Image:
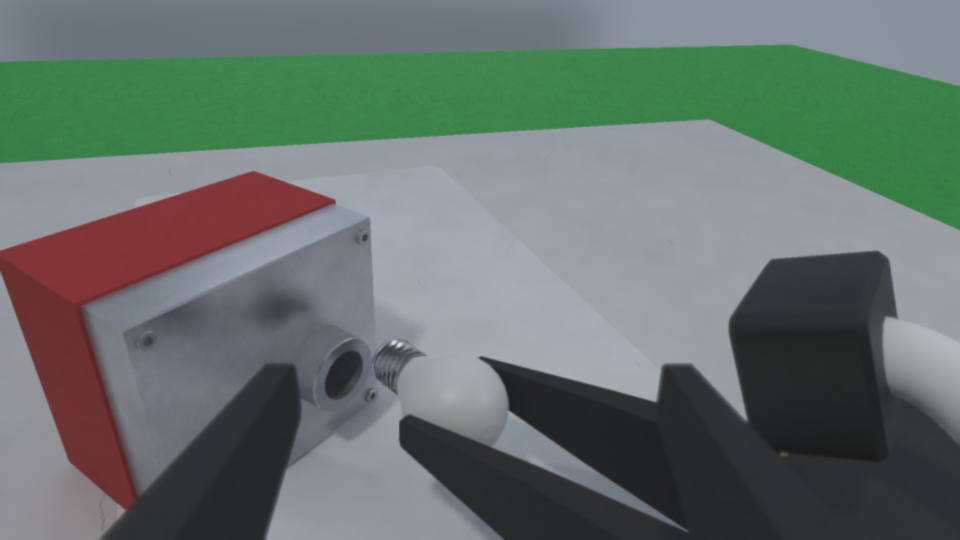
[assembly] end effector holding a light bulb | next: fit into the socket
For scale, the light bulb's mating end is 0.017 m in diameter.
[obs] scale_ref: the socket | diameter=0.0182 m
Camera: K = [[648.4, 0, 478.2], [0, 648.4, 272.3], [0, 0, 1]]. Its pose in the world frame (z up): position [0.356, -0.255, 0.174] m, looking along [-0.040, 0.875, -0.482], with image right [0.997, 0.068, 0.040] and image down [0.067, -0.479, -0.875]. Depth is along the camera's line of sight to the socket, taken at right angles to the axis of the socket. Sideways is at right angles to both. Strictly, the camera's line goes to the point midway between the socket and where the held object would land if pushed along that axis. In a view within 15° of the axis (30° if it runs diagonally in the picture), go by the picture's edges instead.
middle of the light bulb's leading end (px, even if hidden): (390, 359)
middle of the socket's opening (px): (344, 375)
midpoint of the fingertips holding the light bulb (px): (439, 396)
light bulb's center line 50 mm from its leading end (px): (481, 426)
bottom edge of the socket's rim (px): (331, 399)
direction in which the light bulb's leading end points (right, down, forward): [-0.64, -0.30, 0.71]
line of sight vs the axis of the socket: 54°
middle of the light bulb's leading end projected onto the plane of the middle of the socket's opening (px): (370, 349)
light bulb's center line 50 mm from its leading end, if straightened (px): (510, 418)
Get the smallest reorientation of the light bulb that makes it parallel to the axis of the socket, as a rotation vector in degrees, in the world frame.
[3, 5, 15]
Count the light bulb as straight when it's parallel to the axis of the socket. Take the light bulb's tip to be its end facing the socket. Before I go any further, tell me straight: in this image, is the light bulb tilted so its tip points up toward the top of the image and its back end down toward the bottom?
Yes
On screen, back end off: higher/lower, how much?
Lower, 7°
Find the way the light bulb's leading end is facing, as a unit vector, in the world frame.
[-0.68, 0.72, -0.10]
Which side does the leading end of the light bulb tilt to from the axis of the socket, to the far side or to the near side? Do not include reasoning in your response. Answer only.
far side
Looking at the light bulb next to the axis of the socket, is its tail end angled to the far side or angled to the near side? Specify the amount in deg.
near side, 15°
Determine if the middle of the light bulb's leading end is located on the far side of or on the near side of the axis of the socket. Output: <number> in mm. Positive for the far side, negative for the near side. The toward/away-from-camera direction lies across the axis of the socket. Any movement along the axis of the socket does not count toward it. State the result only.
+6.7
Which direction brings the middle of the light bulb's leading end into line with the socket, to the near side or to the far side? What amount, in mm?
near side, 6.7 mm
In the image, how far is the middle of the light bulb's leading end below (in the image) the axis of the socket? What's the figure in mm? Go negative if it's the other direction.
-12.0
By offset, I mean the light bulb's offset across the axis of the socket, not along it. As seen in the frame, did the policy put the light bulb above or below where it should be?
Above
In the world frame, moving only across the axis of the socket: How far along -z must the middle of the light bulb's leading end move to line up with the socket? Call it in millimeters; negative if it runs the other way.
+3.3
